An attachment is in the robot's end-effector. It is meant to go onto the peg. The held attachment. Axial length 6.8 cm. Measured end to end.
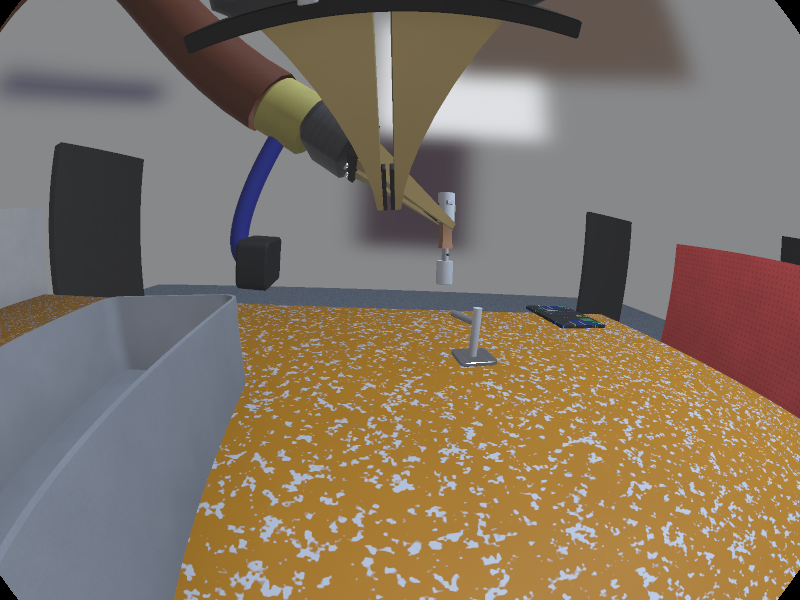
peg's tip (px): x=477, y=307
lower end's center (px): x=443, y=283
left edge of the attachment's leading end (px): x=435, y=283
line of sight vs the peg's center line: 77°
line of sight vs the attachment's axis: 82°
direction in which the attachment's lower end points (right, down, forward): [-0.02, 0.98, 0.20]
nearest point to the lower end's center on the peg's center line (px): x=480, y=283
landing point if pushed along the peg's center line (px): x=441, y=309
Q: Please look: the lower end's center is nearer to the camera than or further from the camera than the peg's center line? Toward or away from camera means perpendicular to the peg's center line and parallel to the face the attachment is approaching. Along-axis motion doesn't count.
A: nearer
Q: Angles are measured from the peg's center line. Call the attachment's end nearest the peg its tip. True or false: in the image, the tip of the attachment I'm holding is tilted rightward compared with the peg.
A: True
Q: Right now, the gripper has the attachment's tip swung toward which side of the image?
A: Right
